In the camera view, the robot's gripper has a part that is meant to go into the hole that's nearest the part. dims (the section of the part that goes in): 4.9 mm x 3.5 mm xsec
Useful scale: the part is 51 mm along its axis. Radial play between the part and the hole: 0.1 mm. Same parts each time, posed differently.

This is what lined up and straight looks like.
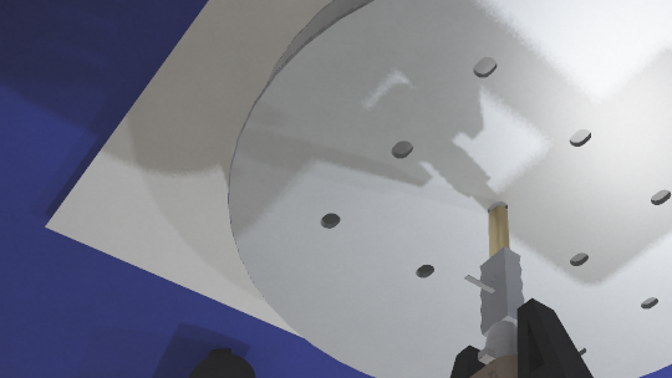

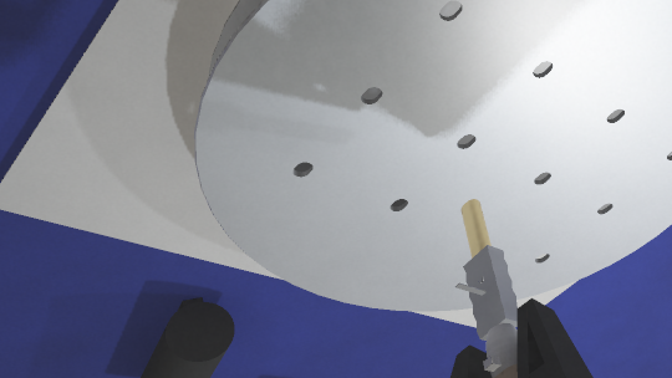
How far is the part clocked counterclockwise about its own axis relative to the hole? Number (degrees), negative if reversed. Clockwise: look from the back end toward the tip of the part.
0
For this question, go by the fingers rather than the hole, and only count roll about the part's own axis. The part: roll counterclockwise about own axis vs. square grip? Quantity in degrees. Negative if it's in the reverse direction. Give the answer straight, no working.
0
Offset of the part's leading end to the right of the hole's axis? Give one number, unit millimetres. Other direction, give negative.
-2.2
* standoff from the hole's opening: 16.6 mm

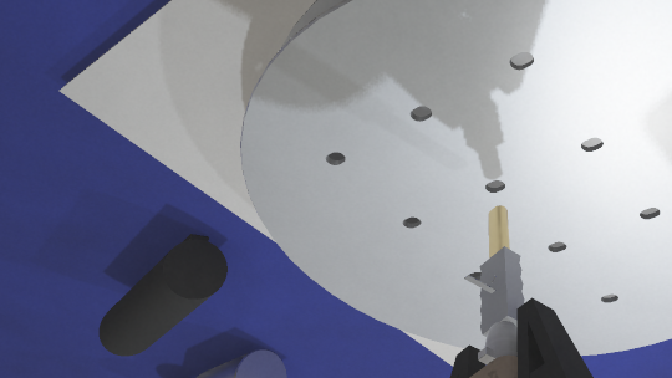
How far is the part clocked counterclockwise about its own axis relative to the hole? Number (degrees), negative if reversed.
12
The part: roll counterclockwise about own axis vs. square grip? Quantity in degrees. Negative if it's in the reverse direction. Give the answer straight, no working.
0
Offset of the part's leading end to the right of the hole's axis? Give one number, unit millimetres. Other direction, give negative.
1.4
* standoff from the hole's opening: 7.6 mm

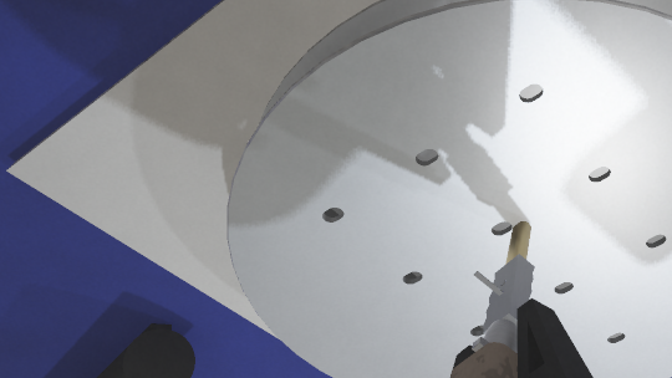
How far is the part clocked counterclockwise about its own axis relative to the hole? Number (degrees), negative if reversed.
12
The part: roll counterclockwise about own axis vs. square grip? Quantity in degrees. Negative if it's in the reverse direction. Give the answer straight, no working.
0
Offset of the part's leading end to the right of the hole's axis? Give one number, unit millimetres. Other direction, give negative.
4.7
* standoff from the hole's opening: 0.6 mm

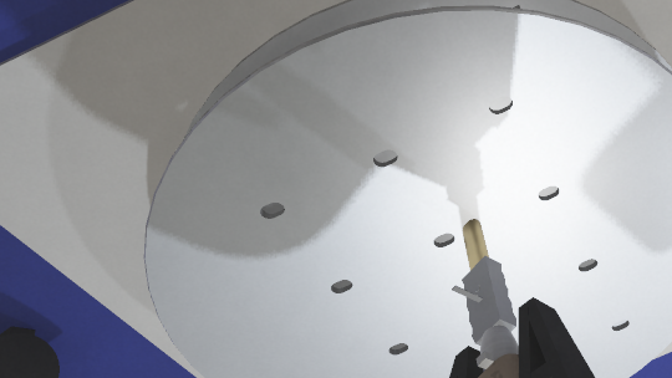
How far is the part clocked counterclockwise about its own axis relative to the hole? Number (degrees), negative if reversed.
24
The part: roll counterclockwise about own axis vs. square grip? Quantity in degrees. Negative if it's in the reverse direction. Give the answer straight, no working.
0
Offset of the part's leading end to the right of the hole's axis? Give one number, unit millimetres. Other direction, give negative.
6.6
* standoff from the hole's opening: 0.3 mm

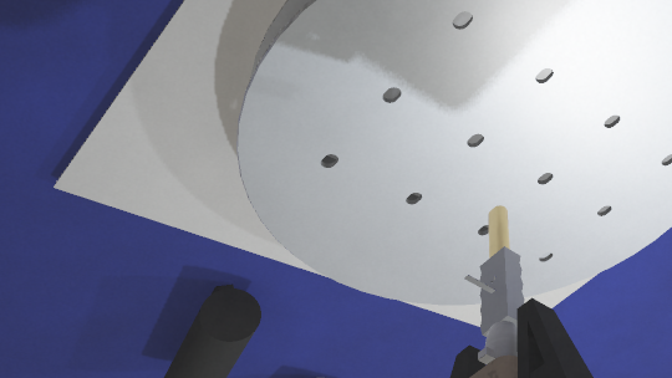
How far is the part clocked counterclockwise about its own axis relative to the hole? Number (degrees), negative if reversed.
0
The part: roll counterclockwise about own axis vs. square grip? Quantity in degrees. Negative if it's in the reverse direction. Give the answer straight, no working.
0
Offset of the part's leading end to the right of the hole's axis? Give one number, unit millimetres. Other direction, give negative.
2.2
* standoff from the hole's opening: 28.1 mm

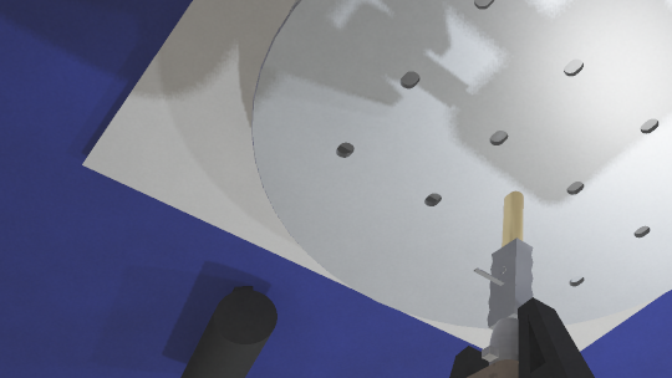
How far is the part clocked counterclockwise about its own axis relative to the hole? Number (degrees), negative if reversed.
-1
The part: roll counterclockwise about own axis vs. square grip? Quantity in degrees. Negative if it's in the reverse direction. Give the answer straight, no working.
0
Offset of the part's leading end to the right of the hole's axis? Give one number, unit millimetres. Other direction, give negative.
2.6
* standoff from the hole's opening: 19.2 mm

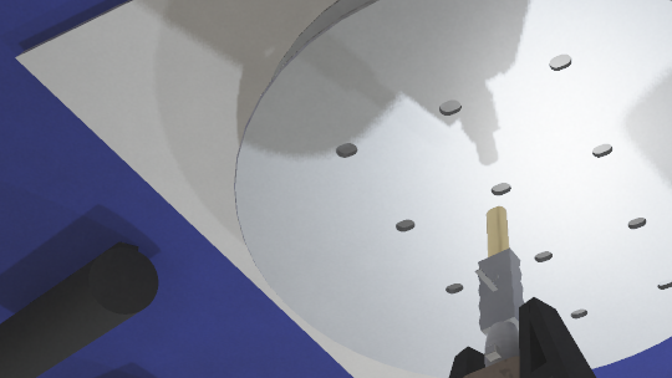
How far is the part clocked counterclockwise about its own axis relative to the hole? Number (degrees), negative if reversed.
5
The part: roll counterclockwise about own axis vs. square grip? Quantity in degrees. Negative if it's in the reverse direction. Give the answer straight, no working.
-18
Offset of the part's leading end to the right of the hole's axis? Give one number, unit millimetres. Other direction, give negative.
-1.4
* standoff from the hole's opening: 10.8 mm
